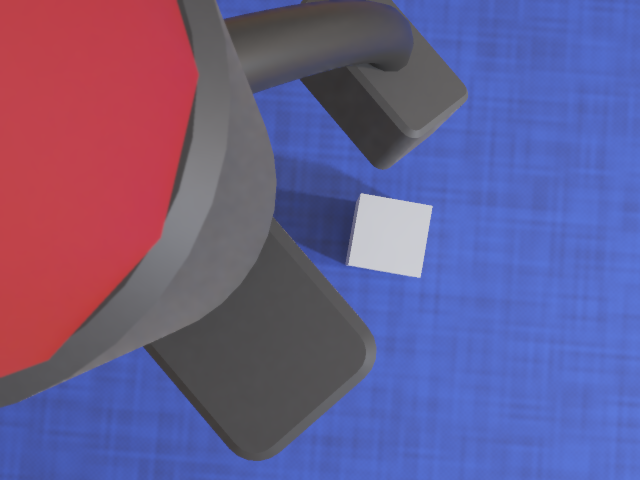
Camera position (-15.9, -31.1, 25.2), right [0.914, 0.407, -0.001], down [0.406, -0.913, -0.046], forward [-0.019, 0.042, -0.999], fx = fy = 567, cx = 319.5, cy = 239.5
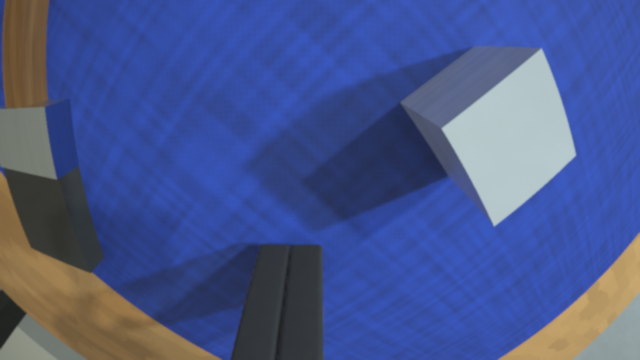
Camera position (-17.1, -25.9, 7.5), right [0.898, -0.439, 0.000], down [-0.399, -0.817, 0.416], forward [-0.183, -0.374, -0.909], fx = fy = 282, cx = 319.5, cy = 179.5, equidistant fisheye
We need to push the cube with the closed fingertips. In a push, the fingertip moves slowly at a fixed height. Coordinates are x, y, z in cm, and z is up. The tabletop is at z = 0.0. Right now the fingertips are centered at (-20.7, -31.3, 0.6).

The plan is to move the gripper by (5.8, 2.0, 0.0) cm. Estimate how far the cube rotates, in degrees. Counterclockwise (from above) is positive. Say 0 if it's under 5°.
0

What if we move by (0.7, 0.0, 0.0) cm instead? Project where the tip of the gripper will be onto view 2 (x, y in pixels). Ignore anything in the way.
(311, 263)

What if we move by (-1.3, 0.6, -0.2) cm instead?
(252, 265)
